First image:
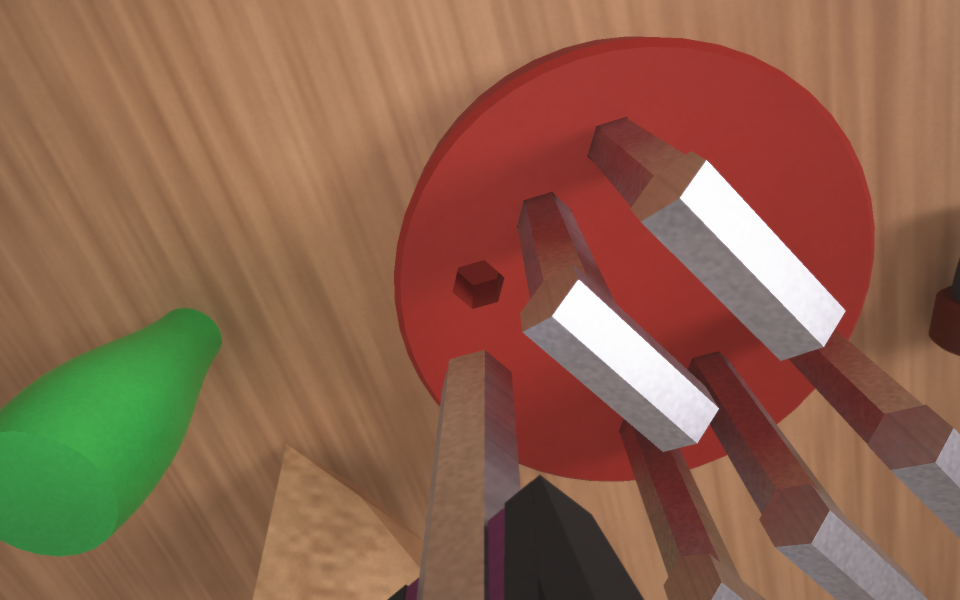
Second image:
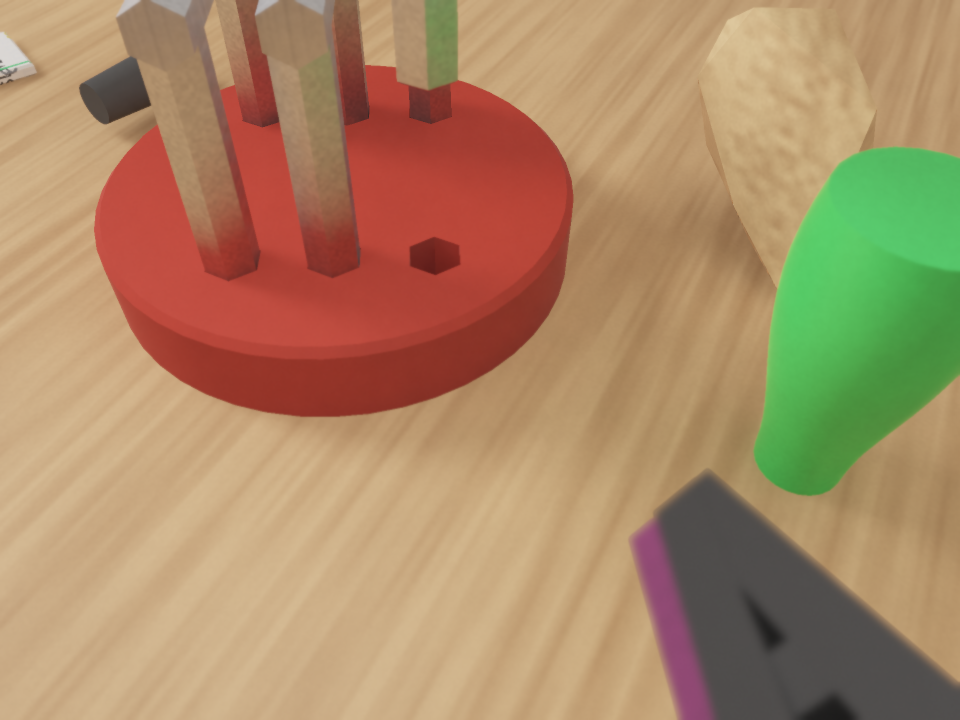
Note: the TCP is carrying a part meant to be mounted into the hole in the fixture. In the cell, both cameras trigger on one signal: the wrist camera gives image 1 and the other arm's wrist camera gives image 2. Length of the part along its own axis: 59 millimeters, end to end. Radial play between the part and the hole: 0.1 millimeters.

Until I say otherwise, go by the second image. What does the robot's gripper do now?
It's lined up and straight, so guide it straight in.
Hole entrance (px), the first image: [478, 284]
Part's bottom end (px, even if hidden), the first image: [476, 378]
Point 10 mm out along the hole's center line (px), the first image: [477, 307]
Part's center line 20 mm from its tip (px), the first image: [474, 477]
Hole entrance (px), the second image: [434, 255]
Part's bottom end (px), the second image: [427, 75]
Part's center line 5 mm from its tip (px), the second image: [426, 41]
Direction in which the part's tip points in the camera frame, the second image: [-0.01, 0.66, 0.75]
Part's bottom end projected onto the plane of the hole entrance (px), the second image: [434, 255]
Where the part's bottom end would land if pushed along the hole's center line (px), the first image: [478, 284]
